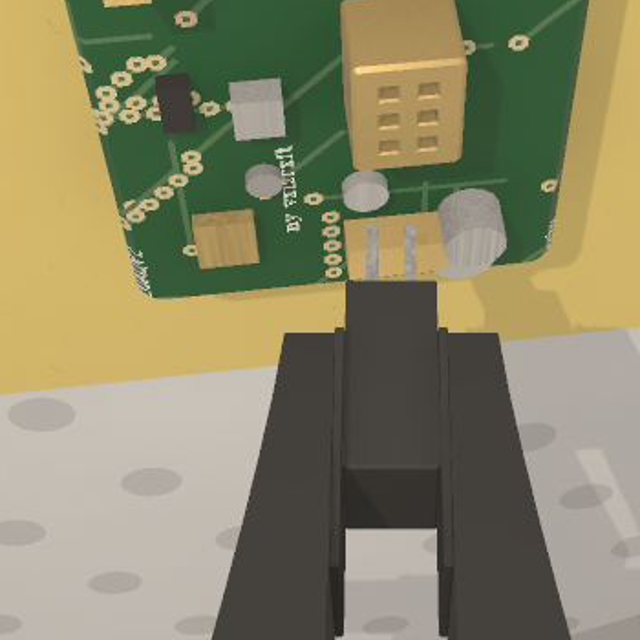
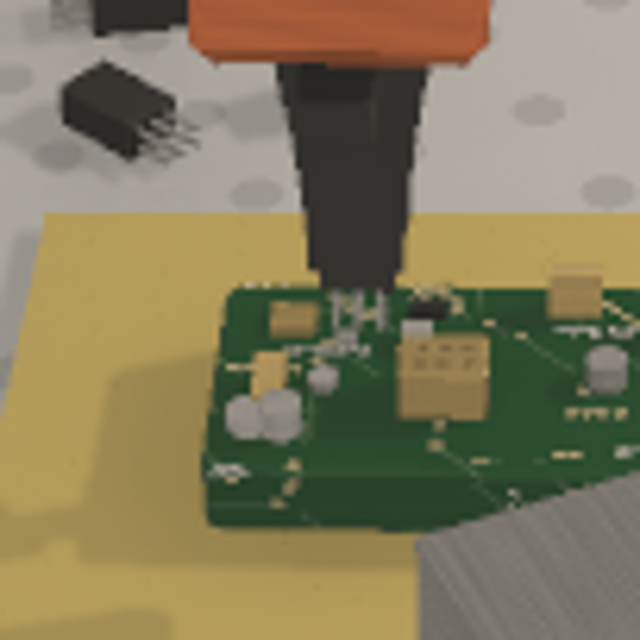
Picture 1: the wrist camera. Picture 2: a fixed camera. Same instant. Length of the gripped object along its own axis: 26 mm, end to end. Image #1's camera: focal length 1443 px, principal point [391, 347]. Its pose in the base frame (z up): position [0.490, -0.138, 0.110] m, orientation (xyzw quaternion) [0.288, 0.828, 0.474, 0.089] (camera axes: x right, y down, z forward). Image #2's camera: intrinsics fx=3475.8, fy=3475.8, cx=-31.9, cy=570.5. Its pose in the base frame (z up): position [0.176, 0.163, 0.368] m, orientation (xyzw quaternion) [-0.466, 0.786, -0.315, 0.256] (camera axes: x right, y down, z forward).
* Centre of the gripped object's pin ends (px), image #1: [391, 250]
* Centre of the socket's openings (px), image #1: [408, 119]
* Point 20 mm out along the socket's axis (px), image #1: [441, 304]
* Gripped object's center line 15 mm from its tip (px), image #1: [391, 385]
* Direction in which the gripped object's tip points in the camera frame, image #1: [0.00, -0.83, 0.56]
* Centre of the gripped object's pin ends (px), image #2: [358, 322]
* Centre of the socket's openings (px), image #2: [443, 355]
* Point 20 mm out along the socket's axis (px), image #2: [440, 251]
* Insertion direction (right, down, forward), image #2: [0.11, 0.73, 0.67]
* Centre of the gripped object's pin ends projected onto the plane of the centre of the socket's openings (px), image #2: [359, 345]
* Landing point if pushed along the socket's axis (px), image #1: [385, 212]

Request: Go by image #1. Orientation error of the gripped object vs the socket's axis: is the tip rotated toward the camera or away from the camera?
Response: Away

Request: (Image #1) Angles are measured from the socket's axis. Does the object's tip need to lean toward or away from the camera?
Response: It needs to lean toward the camera.

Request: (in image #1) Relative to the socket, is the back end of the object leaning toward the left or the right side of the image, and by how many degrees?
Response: Toward the left side, 7.0 degrees

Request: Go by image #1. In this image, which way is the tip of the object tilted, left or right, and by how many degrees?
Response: Right, 7.0 degrees

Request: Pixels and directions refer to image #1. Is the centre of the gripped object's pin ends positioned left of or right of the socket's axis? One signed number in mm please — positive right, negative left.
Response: -3.5

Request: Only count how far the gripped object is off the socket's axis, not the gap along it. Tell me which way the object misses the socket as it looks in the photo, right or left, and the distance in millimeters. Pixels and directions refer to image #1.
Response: Left, 3.5 millimeters

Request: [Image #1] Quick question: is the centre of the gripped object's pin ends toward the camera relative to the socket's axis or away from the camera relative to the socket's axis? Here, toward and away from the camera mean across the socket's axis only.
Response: Away
